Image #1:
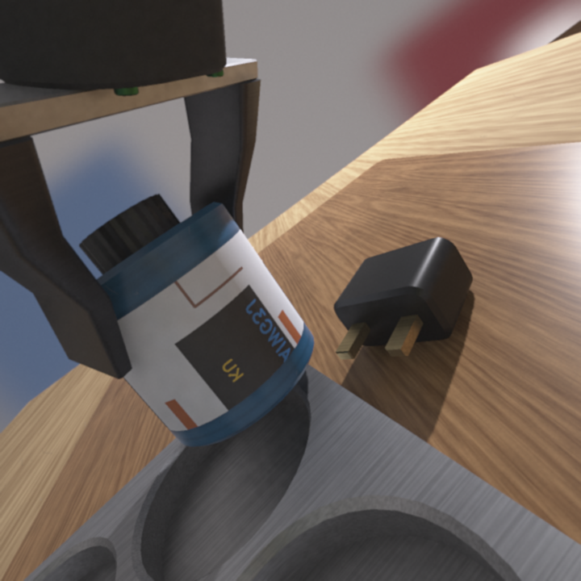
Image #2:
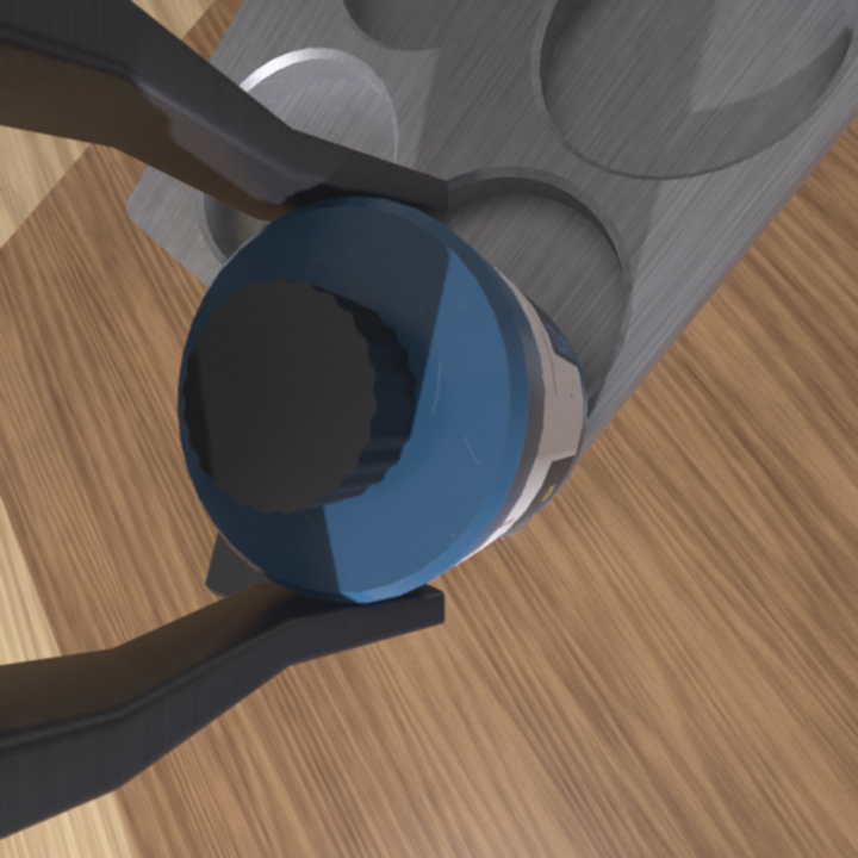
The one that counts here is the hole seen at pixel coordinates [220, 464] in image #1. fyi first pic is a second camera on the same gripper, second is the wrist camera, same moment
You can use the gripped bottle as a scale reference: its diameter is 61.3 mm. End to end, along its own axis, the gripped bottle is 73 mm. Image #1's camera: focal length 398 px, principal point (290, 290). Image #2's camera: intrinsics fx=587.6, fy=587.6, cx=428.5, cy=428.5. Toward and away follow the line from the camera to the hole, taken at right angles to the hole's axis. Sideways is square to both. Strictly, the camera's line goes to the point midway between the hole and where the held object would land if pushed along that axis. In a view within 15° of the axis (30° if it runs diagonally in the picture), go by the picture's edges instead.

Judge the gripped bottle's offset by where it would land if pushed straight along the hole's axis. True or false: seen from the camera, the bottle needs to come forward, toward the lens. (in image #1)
True

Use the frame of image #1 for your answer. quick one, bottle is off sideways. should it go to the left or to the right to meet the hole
to the left

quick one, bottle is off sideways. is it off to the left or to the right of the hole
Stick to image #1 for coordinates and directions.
to the right

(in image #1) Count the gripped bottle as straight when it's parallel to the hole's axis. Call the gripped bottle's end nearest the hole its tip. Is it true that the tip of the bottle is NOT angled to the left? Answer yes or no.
no

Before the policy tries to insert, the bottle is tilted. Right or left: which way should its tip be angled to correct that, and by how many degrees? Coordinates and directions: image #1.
Right, 4.5 degrees

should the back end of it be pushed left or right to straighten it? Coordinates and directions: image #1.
left

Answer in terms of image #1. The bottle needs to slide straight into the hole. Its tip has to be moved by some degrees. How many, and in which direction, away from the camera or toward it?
2.0 degrees, away from the camera.
